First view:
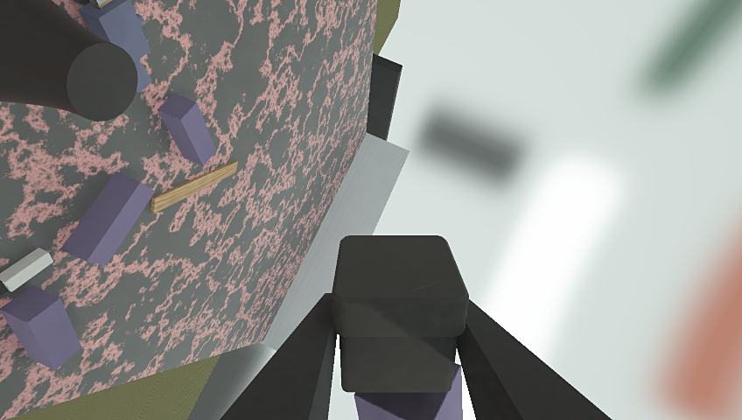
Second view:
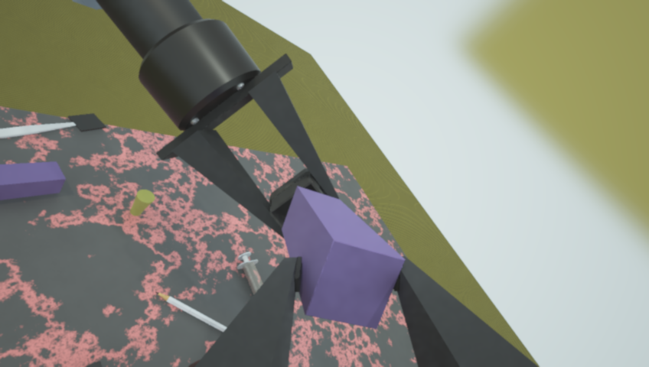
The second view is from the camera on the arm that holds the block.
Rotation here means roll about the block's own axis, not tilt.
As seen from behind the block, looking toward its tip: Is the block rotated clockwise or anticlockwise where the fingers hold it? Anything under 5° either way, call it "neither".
Clockwise
